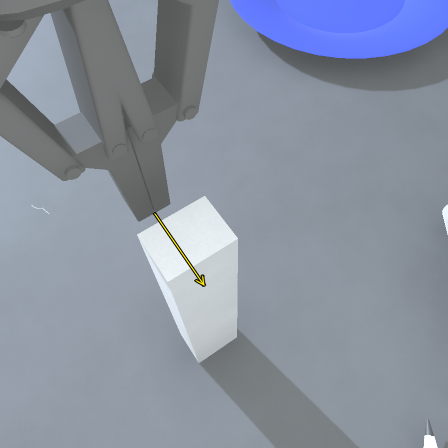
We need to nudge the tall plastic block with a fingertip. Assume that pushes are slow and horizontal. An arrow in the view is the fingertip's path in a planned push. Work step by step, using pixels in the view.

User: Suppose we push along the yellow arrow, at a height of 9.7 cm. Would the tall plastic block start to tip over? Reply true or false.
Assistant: Center of mass: (201, 300)
Path: (154, 213) to (203, 284)
The push is 9.7 cm up, and the edge of the base is 1.0 cm past the center of mass.
Tipping takes table friction over about 0.1, and most tables have more.
Answer: true
